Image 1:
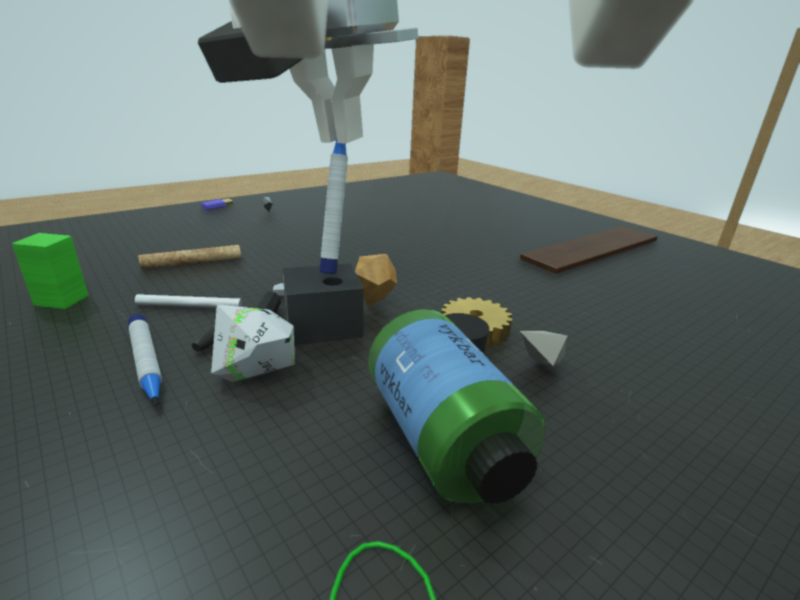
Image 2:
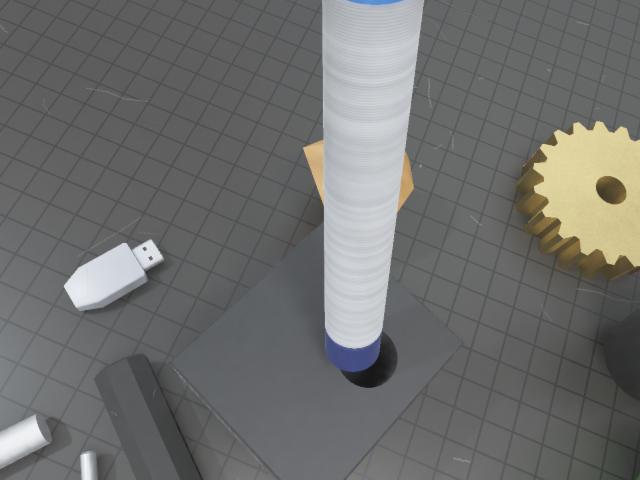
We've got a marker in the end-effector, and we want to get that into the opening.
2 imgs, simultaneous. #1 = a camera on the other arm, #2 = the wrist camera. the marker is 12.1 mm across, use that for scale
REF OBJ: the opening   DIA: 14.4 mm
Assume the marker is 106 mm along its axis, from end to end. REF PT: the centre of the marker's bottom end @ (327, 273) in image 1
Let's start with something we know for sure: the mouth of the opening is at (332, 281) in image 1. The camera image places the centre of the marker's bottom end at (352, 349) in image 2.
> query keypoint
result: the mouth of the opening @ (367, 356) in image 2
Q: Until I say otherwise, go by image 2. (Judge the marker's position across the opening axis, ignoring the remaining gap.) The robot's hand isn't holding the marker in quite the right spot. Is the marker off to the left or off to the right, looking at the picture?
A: It's off to the left.
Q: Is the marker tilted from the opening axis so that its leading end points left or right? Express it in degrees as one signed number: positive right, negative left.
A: 6
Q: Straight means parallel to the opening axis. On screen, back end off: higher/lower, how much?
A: Higher, 20°
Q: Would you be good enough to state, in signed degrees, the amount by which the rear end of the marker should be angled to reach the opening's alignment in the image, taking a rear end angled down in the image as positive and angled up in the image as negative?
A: +20°
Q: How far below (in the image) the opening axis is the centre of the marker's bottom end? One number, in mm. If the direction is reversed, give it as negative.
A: -0.5
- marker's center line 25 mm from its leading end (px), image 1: (331, 237)
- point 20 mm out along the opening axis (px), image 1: (332, 255)
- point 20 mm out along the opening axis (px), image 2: (385, 338)
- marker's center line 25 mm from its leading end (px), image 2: (356, 281)
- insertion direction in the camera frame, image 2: [-0.10, 0.37, 0.92]
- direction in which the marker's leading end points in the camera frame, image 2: [0.01, 0.67, 0.74]
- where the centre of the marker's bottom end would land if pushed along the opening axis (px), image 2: (348, 354)
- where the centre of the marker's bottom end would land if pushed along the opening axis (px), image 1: (328, 279)
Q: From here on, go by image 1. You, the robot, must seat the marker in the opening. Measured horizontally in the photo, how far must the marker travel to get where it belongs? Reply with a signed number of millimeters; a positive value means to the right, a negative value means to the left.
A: +3.2 mm
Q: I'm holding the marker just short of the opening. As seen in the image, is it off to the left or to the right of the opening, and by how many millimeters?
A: To the left, 3.2 mm
